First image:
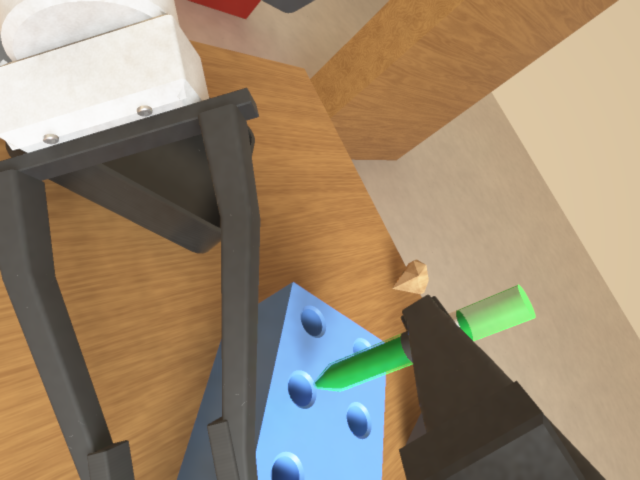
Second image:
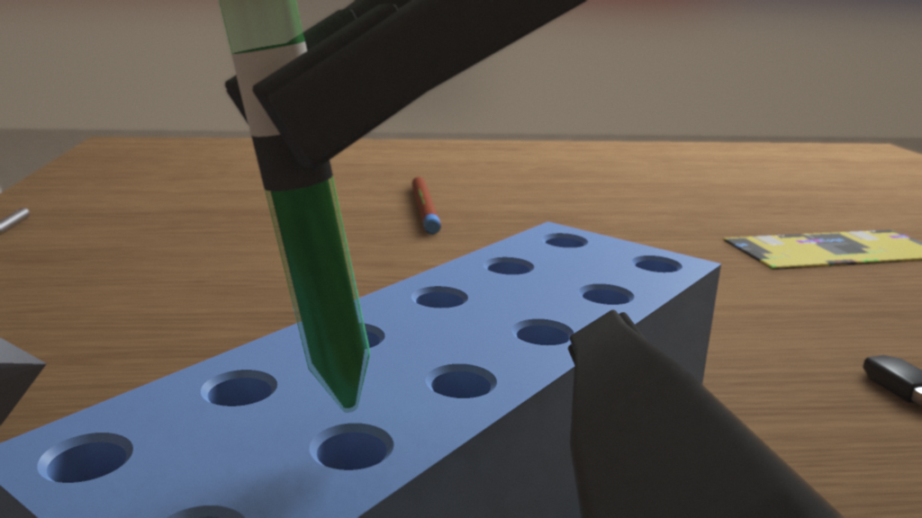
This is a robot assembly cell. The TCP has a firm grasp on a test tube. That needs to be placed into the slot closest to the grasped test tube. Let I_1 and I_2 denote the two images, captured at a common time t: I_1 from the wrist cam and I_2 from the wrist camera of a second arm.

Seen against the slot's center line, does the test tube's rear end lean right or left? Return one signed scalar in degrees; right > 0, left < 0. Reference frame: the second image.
-10.4

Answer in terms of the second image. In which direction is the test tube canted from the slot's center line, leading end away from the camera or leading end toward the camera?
Toward

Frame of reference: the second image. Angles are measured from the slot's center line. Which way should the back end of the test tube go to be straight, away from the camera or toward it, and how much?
Toward the camera, 1.7 degrees.
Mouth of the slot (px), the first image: (302, 389)
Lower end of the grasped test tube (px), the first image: (315, 385)
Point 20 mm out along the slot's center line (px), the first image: (335, 375)
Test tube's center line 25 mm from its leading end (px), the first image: (366, 364)
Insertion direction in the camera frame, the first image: [-0.67, 0.45, 0.59]
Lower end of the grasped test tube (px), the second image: (350, 408)
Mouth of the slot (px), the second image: (351, 445)
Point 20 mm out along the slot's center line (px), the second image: (350, 349)
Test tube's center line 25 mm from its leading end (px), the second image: (322, 284)
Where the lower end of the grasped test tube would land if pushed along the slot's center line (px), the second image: (350, 444)
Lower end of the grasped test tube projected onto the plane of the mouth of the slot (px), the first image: (303, 390)
